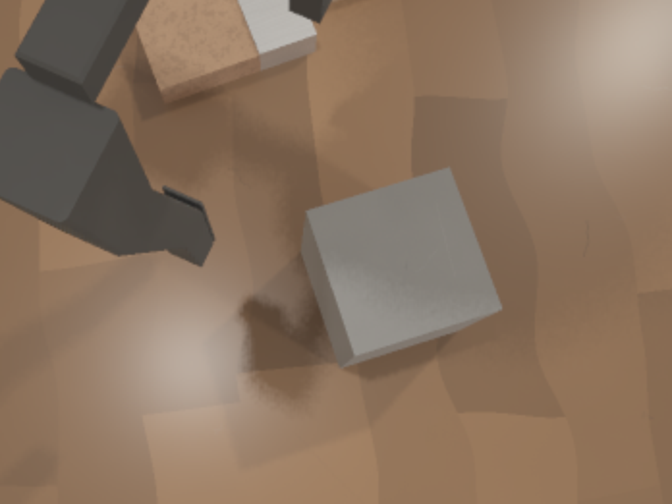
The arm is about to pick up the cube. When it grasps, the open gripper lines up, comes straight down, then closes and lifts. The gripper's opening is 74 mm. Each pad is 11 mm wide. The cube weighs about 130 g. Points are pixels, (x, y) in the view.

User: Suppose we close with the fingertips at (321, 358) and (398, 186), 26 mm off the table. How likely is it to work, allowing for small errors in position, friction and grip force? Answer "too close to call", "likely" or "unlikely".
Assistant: unlikely
